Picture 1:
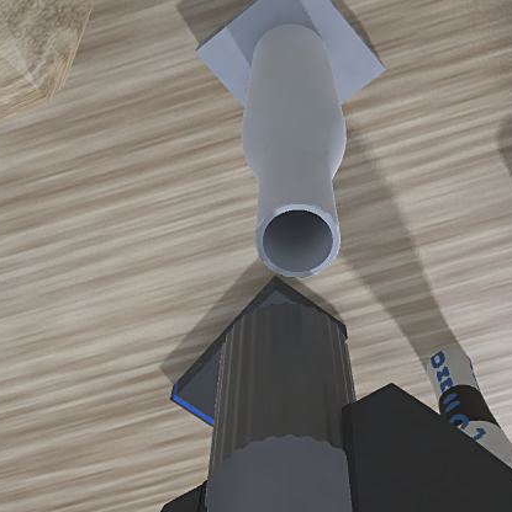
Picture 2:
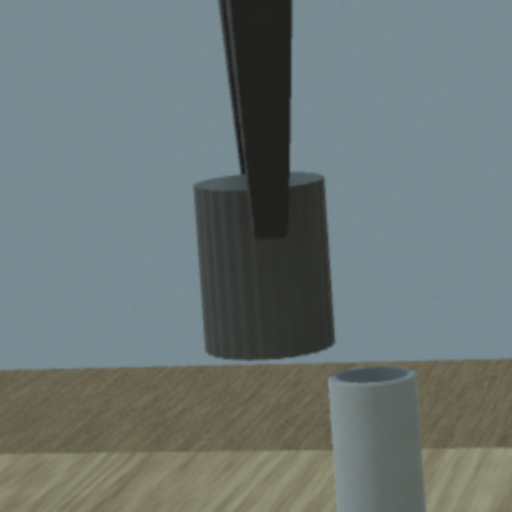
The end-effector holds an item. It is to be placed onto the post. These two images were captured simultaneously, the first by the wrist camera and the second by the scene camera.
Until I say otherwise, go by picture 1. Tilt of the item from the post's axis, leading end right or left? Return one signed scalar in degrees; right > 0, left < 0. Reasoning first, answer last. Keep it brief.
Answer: Leading end at [285, 357]
20 mm back along its center line: [287, 466]
If it were straight, that would be at [285, 467]
The difference has a component of 2.2 px right
At about 7.95 px/mm, that's 2.2 / 7.95 = 0.3 mm
Its tail end leans asin(0.3 / 20) = 1° that way, so its leading end points left
Final answer: -1

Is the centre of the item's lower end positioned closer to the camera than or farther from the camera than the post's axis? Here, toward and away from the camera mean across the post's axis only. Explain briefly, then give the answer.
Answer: Picture 1: leading end at [285, 357], post at [297, 241]
Picture 2: leading end at [270, 346], post at [372, 375]
Let g be the gap along the axis, d the offset away from picture 1's camera, and s the offset to the right in picture 1
s ≈ -2.3 mm
In picture 1 it looks 17.3 mm out along the axis: 0.51 g + 0.86 d + 0.02 s = 17.3
In picture 2 it looks 5.3 mm out along the axis: 0.98 g + 0.09 d - 0.18 s = 5.3
Solving: g = 3.3 mm, d = 18.2 mm
Final answer: Farther
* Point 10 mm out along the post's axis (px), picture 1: [299, 279]
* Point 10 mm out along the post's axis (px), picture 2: [368, 307]
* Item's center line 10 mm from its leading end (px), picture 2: [265, 281]
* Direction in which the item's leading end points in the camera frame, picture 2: [0.07, 0.99, 0.11]
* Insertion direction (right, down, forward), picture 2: [0.07, 0.99, 0.10]
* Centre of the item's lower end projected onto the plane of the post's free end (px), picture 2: [271, 366]
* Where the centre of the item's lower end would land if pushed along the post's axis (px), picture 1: [285, 344]
